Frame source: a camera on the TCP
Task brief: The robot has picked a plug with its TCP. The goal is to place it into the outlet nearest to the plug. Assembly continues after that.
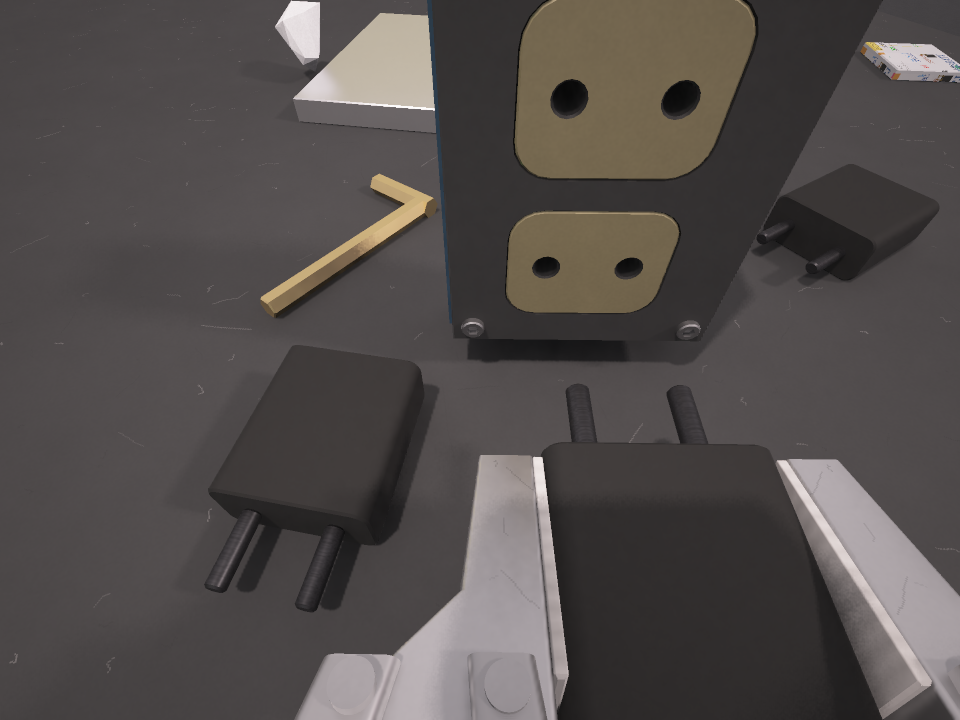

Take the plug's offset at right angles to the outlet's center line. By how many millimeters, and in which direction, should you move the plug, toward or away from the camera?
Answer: 3 mm toward the camera

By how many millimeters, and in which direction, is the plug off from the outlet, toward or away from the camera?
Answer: 3 mm away from the camera

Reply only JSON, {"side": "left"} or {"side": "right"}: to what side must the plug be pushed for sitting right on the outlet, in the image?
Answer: {"side": "left"}
